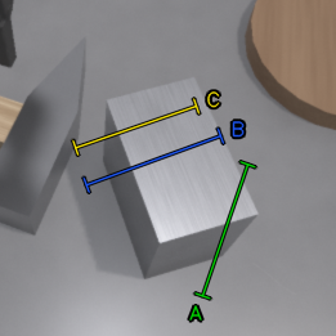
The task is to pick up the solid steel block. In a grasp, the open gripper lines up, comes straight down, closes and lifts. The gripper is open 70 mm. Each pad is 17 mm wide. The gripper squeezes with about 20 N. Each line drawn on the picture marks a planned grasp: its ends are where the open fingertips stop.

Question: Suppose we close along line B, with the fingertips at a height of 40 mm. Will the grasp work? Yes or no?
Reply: Yes
